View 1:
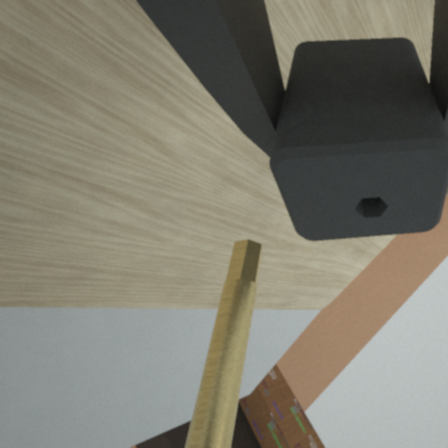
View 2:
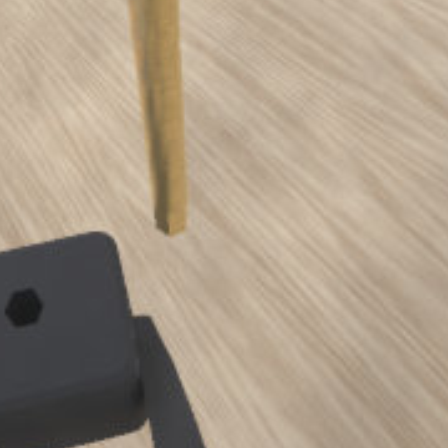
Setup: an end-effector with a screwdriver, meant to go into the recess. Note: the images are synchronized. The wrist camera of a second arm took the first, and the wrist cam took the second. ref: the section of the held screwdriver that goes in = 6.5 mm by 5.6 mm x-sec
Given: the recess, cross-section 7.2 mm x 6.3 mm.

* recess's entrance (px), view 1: (371, 207)
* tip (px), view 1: (248, 245)
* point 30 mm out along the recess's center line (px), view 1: (384, 357)
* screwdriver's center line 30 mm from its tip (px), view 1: (219, 393)
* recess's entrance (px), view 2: (24, 307)
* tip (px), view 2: (172, 221)
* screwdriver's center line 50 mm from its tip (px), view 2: (158, 66)
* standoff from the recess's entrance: 0.3 mm
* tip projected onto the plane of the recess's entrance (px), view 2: (172, 222)
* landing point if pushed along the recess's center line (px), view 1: (249, 244)
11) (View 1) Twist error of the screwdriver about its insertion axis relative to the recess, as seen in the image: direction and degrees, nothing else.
counterclockwise 11°
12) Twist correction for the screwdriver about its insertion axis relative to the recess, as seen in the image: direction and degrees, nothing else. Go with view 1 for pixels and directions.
clockwise 11°
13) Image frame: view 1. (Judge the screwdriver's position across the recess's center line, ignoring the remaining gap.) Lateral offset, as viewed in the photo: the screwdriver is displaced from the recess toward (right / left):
Left
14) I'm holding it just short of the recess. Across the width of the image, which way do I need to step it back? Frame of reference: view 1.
To the right.
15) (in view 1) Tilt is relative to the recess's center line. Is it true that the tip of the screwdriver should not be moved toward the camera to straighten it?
Yes
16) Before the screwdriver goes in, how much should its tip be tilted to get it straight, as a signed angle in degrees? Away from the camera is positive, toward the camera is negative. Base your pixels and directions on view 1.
+3°
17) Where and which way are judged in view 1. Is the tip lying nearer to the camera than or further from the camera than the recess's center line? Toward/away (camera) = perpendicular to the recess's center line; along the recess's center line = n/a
further
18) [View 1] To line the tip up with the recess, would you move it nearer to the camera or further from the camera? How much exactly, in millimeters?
nearer, 16.4 mm
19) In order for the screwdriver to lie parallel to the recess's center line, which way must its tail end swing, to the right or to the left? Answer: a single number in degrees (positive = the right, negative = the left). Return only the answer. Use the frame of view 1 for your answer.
-1
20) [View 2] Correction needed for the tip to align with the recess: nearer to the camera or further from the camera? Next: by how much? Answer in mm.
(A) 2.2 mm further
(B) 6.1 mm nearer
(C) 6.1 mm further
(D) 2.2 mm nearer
B
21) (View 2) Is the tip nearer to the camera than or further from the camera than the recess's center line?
further
